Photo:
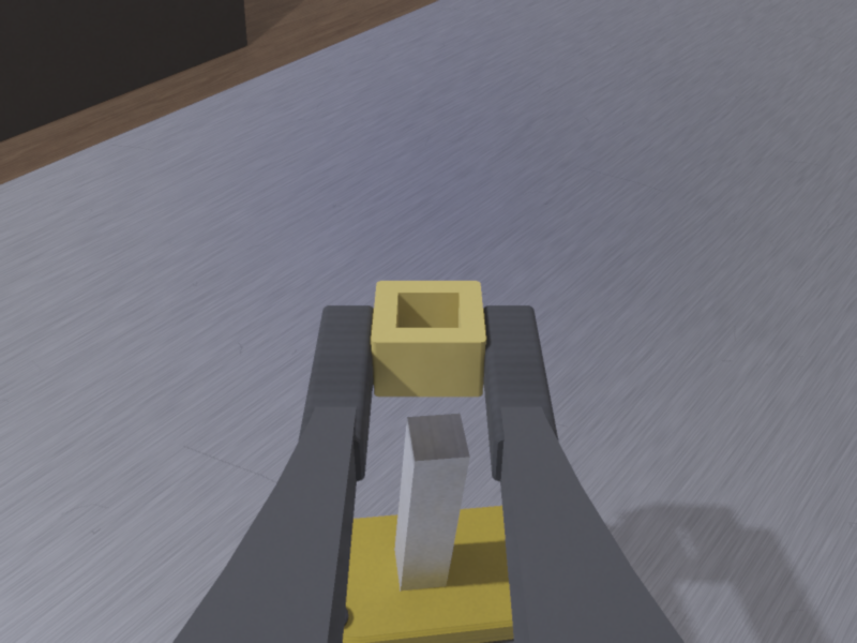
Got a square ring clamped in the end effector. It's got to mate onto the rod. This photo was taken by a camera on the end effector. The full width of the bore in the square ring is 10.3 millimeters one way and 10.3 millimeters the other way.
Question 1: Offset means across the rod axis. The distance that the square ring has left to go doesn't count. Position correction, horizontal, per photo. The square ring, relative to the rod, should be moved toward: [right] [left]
Right
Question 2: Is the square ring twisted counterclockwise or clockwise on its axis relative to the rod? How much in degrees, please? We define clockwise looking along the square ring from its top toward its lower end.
clockwise, 8.9°
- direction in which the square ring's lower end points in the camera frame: [0.00, 0.82, 0.57]
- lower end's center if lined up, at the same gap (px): [445, 384]
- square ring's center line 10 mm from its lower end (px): [428, 316]
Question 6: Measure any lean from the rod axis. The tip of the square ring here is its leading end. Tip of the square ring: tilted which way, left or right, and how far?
5.2° to the right
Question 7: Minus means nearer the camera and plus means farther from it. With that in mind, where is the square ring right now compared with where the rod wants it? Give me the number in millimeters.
+4.0 mm
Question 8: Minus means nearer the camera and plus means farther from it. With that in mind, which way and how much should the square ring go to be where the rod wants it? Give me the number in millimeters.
-4.0 mm
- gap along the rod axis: 14.3 mm
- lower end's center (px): [428, 364]
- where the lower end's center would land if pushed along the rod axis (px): [422, 417]
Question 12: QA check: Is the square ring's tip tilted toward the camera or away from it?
The tip is tilted 9.0° toward the camera.
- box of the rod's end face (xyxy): [407, 413, 470, 461]
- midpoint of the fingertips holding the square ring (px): [428, 325]
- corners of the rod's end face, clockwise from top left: [407, 416], [460, 413], [470, 456], [414, 461]
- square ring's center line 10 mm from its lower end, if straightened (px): [433, 322]
